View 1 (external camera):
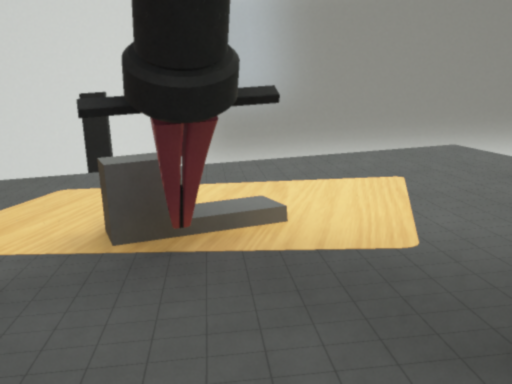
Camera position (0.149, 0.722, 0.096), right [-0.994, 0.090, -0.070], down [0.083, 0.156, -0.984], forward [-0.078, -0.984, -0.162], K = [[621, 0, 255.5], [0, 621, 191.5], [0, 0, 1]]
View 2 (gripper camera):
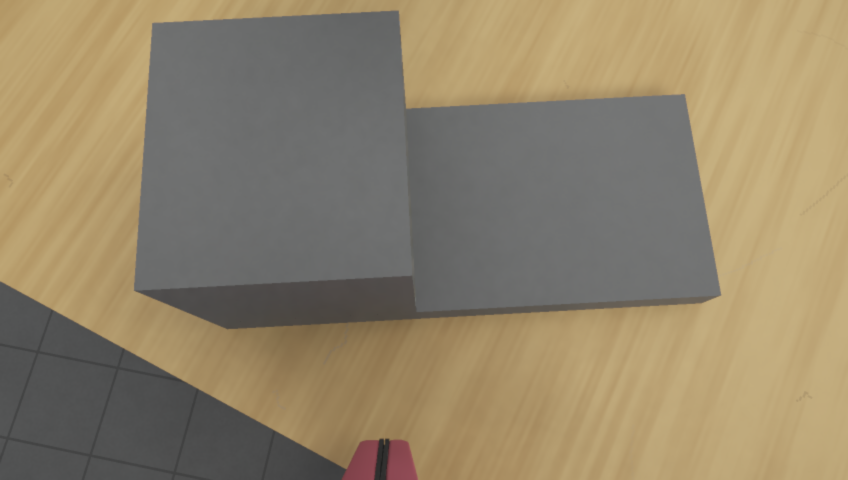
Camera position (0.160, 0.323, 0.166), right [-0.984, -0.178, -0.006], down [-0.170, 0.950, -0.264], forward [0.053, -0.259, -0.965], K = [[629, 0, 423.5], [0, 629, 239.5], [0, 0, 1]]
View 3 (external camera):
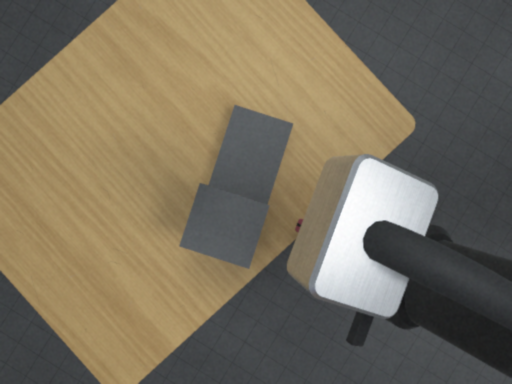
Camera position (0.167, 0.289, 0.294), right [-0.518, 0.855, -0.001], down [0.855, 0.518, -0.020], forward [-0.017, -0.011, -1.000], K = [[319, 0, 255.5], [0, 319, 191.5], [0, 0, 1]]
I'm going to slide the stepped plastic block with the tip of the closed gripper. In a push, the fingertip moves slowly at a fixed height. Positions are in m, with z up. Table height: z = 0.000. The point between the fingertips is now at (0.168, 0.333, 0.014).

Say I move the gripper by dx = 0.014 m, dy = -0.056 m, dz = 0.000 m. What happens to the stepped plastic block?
It slides along with almost no turn.

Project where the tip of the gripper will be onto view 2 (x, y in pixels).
(375, 207)

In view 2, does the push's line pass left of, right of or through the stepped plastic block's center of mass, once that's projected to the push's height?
Through it

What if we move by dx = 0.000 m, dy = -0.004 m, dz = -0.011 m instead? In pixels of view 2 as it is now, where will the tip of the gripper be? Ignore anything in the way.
(390, 427)
